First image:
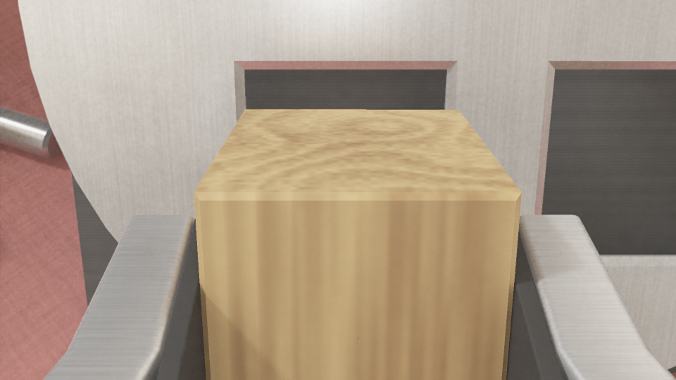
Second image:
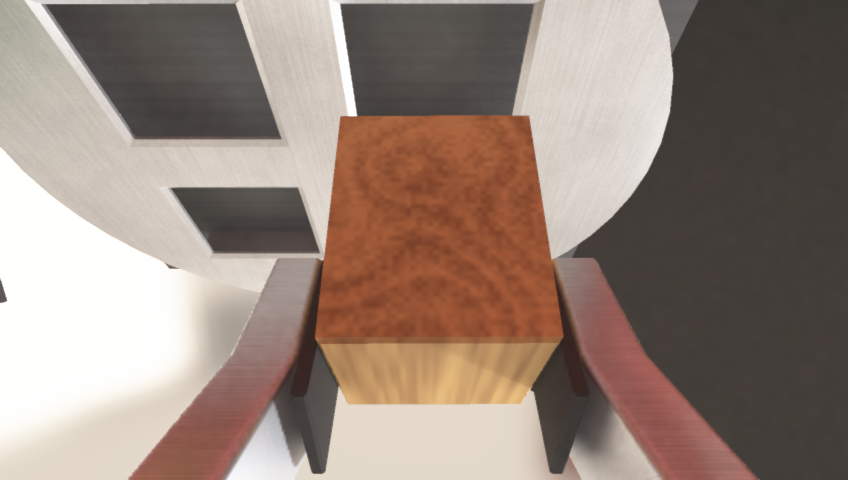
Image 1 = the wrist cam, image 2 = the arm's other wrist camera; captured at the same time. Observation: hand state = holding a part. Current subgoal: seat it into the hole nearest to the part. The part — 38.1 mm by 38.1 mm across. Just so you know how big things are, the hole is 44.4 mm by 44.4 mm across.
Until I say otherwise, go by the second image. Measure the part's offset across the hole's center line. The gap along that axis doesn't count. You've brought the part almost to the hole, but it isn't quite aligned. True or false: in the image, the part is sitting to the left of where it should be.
True
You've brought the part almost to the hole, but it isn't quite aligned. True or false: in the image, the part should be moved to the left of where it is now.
False
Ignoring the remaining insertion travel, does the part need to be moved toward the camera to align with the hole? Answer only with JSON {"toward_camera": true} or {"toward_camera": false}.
{"toward_camera": true}
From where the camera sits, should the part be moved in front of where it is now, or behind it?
in front
